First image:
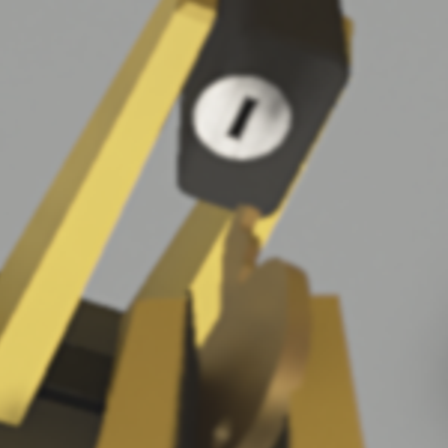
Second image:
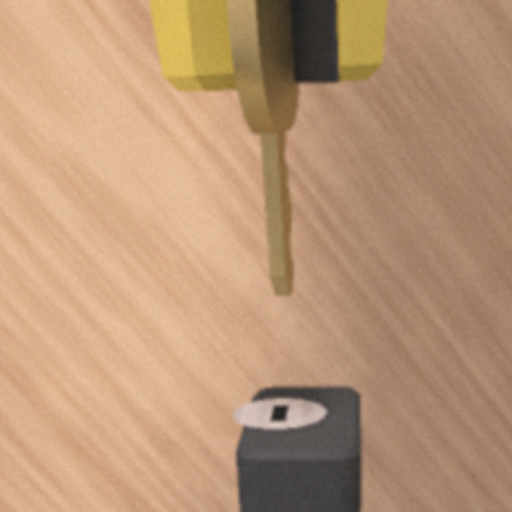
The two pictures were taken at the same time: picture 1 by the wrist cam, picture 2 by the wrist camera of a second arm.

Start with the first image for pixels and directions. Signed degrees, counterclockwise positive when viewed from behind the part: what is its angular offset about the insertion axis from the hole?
-6
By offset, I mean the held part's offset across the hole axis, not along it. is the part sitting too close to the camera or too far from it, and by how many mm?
too far from the camera, 3.8 mm
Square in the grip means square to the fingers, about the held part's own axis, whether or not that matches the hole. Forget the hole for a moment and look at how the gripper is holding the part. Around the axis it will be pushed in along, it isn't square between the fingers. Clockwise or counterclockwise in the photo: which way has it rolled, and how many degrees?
clockwise, 32 degrees
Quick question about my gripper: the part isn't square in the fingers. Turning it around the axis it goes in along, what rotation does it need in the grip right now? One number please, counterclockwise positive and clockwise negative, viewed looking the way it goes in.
32°
